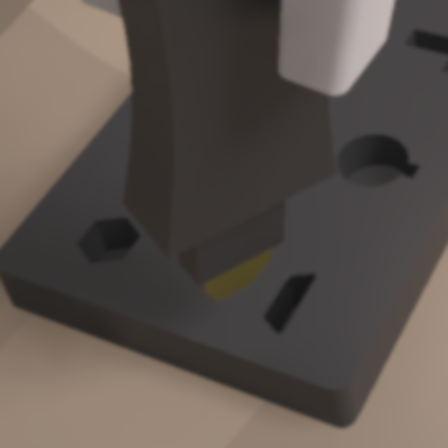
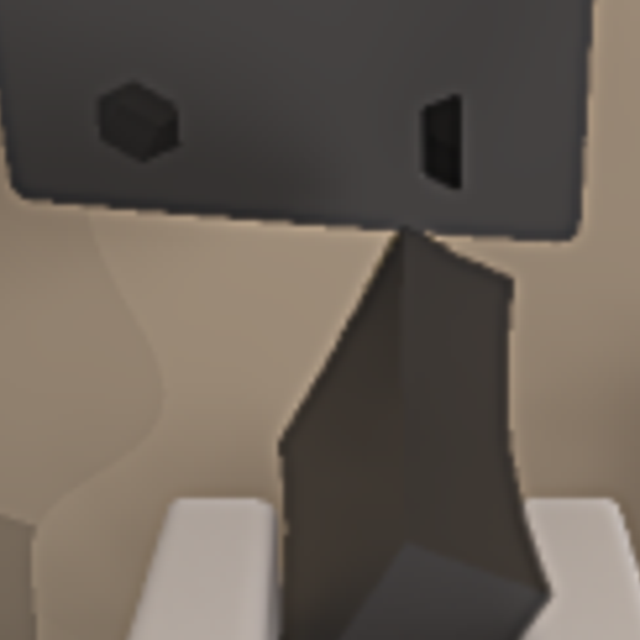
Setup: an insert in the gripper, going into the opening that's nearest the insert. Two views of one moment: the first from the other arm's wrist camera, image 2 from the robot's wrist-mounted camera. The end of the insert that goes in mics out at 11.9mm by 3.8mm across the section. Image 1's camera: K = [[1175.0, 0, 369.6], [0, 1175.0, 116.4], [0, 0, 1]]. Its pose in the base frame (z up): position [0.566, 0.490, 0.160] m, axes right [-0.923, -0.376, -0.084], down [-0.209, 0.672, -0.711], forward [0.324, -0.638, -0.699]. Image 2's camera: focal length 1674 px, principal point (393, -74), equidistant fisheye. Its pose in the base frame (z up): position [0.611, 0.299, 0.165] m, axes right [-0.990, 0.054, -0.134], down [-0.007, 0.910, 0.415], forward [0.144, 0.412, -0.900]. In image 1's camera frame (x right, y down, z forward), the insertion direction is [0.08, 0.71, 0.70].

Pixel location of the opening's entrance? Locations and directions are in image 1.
(287, 299)
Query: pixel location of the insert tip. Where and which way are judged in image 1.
(232, 288)
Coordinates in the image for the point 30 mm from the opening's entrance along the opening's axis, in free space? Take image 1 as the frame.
(258, 170)
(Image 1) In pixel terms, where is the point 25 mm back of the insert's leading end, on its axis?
(232, 171)
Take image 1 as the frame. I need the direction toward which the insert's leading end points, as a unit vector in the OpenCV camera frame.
[-0.08, 0.73, 0.67]
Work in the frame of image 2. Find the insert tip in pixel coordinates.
(393, 250)
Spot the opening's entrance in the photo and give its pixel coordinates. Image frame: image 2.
(440, 143)
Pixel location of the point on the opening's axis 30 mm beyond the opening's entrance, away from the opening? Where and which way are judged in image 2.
(405, 312)
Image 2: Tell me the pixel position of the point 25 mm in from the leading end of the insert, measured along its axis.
(393, 383)
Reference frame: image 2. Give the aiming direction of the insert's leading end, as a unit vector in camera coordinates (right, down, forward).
[0.00, -0.33, 0.95]
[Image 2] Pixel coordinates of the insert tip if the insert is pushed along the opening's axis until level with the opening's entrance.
(405, 197)
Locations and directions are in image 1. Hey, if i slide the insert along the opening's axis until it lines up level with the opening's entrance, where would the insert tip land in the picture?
(242, 328)
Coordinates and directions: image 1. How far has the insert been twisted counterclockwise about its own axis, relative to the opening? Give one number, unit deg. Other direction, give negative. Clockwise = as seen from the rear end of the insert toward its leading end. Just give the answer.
-27
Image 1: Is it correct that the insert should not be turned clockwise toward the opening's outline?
Yes
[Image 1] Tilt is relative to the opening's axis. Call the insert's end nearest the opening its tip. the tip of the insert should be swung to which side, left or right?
right
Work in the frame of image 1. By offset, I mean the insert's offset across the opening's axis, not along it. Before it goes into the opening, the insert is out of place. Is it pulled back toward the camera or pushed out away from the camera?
Pulled back
